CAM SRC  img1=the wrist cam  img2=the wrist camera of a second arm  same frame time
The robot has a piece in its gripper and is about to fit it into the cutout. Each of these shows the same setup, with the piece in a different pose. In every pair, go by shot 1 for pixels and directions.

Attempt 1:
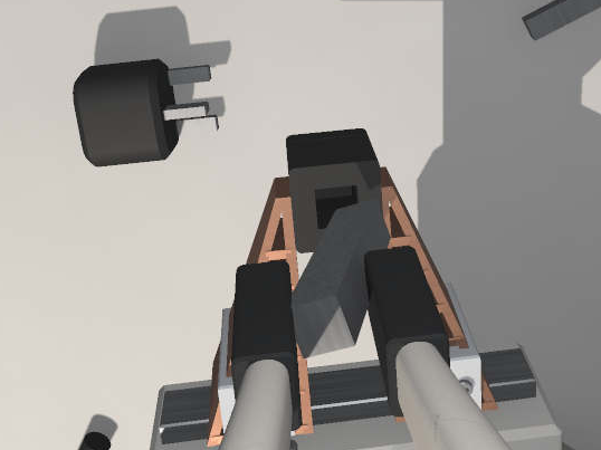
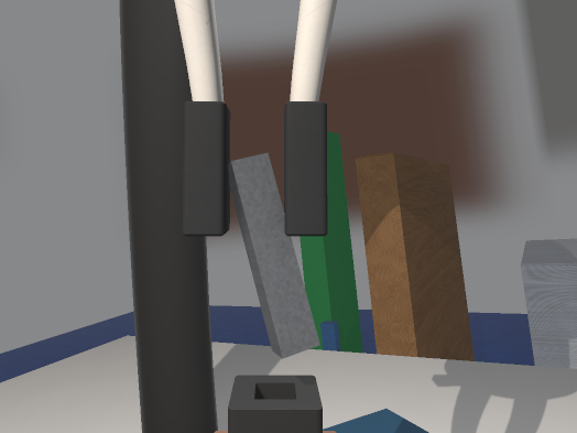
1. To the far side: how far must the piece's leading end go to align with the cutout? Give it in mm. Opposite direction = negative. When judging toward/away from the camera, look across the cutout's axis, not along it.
-1.2

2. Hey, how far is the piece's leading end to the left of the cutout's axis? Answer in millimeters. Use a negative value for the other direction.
-4.7

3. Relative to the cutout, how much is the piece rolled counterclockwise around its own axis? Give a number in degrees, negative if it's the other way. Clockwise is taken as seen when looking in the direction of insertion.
15.8

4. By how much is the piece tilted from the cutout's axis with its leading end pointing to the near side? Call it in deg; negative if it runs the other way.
-4.2
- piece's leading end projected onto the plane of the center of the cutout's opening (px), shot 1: (358, 206)
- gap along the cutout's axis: 10.0 mm

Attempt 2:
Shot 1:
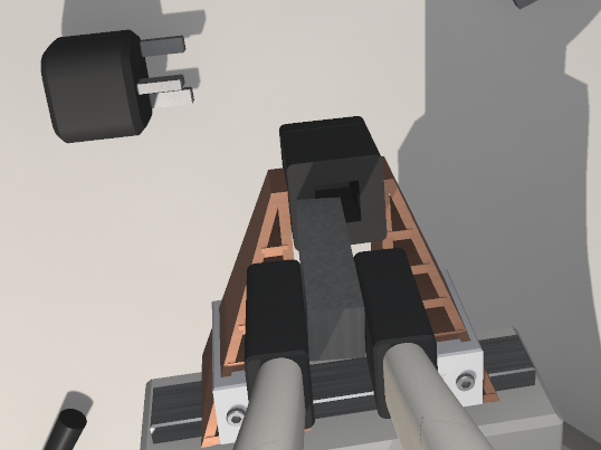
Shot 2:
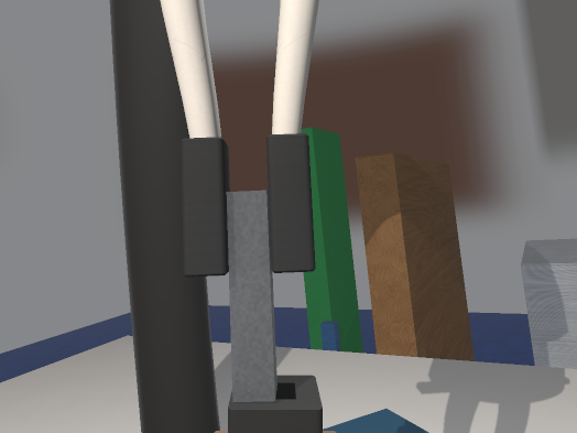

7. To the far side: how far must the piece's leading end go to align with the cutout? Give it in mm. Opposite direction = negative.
-2.0

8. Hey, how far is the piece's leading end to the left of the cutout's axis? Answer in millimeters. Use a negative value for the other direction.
4.9

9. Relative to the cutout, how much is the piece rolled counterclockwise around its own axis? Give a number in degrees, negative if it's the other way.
-2.9

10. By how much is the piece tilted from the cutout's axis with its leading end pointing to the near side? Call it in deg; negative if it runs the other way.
-1.9
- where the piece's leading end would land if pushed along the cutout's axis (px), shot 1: (318, 217)
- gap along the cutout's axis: 0.5 mm

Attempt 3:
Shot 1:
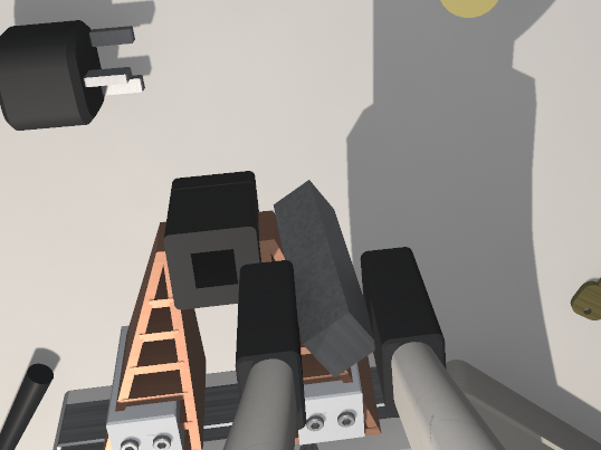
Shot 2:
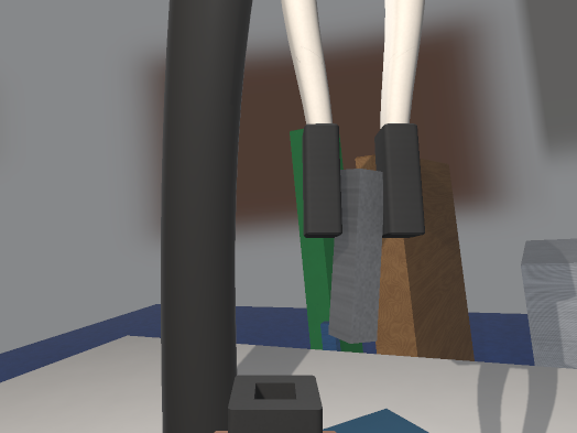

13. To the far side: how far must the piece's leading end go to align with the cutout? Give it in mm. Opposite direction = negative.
19.8

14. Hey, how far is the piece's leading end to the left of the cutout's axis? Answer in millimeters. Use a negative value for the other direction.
-19.8

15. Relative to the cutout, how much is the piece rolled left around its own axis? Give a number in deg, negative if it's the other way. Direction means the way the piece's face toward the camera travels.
30.8

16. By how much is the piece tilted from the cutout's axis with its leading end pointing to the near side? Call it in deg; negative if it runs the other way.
-1.4
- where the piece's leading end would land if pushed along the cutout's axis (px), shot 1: (302, 190)
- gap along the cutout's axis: 7.2 mm
